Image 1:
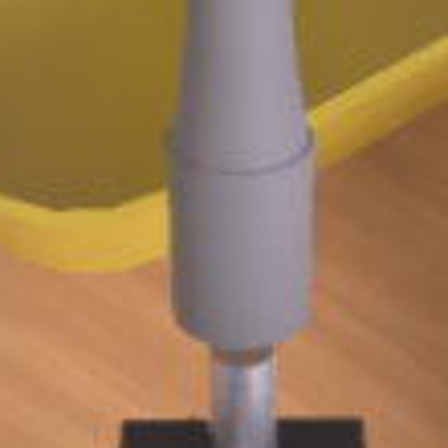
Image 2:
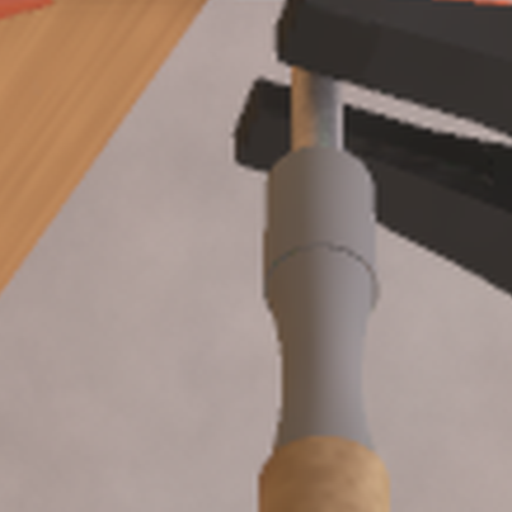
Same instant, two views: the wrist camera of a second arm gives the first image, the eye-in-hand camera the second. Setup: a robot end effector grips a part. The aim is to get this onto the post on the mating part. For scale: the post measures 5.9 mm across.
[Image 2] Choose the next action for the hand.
It's lined up and straight, so push it straight on.

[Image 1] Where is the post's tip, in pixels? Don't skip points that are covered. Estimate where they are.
(241, 348)

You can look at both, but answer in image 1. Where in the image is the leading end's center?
(241, 311)

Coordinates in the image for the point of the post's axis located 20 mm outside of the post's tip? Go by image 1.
(239, 152)

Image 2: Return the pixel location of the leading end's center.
(319, 190)

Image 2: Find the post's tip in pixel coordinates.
(318, 168)

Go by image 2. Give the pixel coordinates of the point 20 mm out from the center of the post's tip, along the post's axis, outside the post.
(320, 281)

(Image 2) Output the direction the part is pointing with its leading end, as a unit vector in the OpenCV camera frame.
[-0.03, -0.76, 0.65]

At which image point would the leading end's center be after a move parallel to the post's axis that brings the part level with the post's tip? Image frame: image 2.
(318, 168)

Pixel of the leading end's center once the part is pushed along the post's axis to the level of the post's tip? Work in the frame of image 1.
(241, 348)
